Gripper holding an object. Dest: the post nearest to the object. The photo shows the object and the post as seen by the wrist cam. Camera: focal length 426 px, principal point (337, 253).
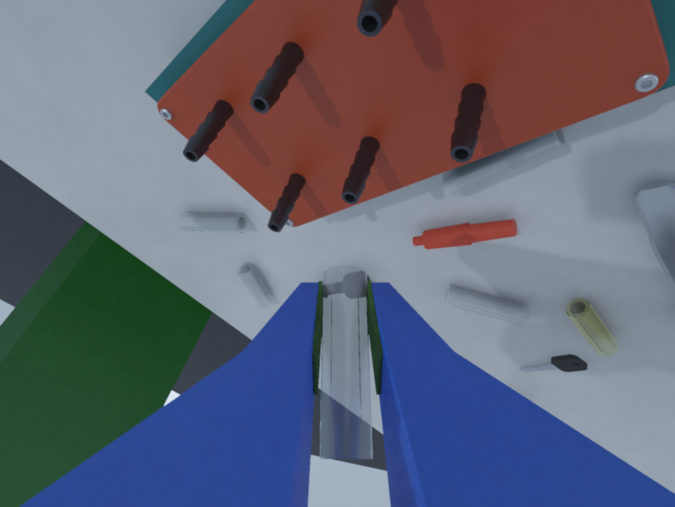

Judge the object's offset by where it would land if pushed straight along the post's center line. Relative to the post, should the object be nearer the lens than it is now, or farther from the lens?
Farther
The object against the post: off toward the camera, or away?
toward the camera
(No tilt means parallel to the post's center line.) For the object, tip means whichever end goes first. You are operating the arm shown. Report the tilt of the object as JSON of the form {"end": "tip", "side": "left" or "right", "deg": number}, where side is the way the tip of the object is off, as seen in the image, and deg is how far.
{"end": "tip", "side": "left", "deg": 18.3}
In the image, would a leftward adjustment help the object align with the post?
Yes
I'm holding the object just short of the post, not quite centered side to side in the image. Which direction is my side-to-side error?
Rightward.
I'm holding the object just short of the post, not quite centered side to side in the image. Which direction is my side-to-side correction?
Leftward.
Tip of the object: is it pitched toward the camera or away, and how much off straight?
Toward, 6.7°
